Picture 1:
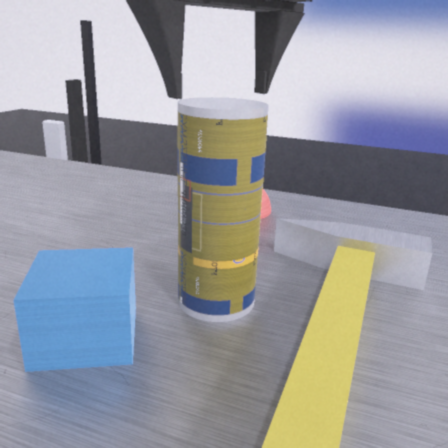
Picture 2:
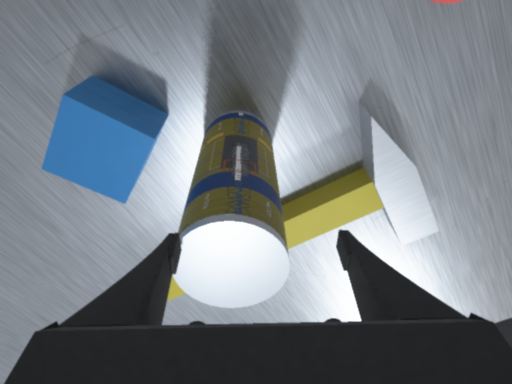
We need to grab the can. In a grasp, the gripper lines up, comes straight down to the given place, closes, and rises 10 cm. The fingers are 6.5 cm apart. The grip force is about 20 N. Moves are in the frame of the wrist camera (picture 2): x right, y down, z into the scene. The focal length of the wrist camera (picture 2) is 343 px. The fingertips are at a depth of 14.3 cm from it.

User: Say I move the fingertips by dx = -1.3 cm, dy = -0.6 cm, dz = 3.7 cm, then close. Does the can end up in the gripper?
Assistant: Yes.
